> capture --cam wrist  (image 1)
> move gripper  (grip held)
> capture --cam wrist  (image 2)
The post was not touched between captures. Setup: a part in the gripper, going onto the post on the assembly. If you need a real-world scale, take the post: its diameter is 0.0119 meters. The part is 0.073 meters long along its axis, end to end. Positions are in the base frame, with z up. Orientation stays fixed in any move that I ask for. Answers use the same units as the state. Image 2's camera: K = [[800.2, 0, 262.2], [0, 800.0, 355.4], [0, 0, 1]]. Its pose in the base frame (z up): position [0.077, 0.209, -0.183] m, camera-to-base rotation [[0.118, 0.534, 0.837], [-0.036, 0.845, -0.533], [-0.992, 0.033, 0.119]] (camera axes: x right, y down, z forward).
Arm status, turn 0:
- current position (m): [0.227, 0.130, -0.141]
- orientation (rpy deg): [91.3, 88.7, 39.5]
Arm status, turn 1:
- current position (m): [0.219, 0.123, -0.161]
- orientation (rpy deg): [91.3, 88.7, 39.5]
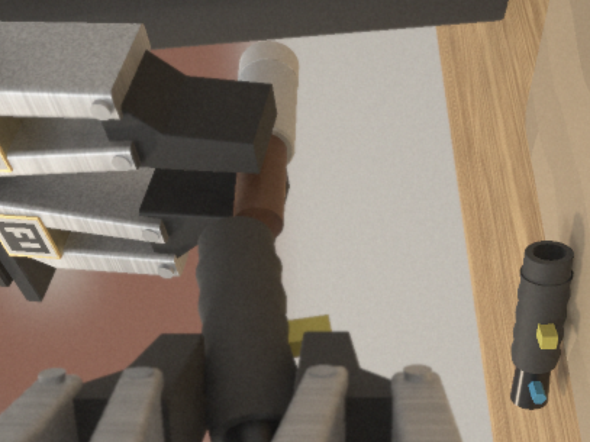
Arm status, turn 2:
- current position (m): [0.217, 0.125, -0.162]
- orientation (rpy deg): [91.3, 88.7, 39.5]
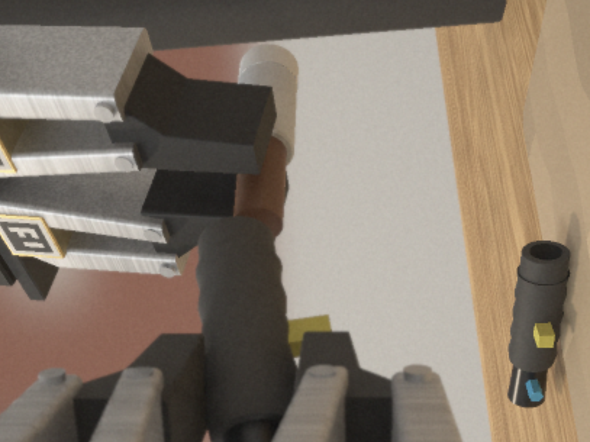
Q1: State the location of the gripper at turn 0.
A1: [0.227, 0.130, -0.141]
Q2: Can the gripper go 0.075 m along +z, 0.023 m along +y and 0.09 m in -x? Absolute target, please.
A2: [0.127, 0.148, -0.087]
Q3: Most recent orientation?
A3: [91.3, 88.7, 39.5]
